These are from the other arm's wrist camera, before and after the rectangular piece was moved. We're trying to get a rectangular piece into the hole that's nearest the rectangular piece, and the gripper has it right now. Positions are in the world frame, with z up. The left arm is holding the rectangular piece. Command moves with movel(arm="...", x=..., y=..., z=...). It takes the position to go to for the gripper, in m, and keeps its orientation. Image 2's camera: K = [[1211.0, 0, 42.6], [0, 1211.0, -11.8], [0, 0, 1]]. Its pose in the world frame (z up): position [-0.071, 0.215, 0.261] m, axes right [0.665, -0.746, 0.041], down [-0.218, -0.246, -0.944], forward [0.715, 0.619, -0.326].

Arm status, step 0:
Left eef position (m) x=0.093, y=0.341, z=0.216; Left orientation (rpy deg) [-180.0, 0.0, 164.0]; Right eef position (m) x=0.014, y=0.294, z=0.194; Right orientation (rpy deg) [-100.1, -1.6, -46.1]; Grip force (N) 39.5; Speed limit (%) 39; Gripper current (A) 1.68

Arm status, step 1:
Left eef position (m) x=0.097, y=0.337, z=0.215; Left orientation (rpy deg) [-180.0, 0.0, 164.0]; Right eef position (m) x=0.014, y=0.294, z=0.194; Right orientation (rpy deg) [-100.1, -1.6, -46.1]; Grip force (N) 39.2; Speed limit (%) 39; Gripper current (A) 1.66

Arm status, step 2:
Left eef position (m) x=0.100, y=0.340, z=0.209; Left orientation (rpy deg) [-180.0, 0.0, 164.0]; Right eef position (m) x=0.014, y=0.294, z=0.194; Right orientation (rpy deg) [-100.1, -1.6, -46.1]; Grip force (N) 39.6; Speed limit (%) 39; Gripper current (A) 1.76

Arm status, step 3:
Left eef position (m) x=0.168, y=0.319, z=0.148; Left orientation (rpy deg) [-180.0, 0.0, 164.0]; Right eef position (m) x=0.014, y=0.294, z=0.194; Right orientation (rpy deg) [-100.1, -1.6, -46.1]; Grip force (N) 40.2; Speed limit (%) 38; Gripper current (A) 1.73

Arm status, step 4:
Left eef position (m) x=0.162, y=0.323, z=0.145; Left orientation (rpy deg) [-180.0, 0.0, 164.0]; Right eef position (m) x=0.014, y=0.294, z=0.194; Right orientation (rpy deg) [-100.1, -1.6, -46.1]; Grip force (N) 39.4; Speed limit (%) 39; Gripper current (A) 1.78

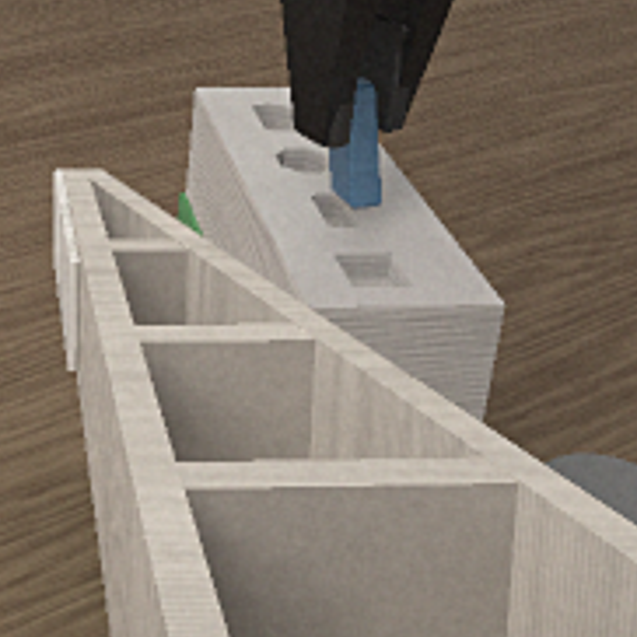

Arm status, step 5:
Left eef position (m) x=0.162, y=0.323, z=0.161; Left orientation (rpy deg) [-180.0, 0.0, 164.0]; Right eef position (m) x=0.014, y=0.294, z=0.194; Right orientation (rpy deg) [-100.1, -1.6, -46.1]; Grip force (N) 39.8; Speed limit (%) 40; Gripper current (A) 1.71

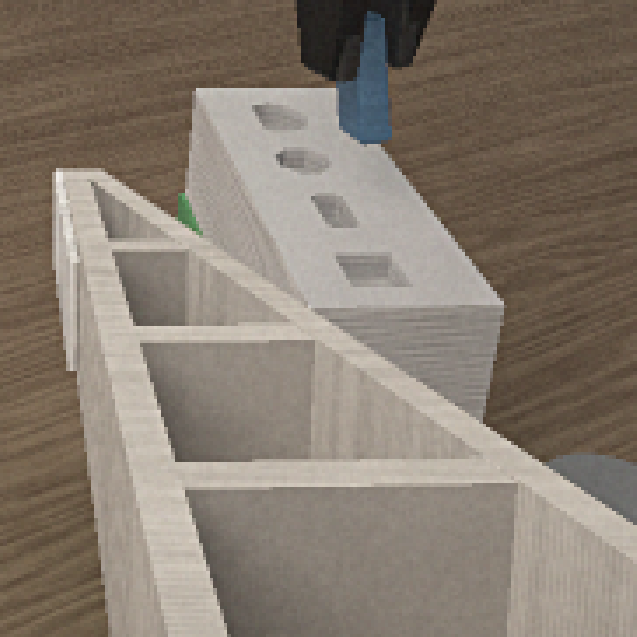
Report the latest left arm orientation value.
[-180.0, 0.0, 164.0]

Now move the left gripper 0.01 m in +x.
movel(arm="left", x=0.172, y=0.323, z=0.161)

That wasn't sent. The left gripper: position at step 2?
x=0.100, y=0.340, z=0.209
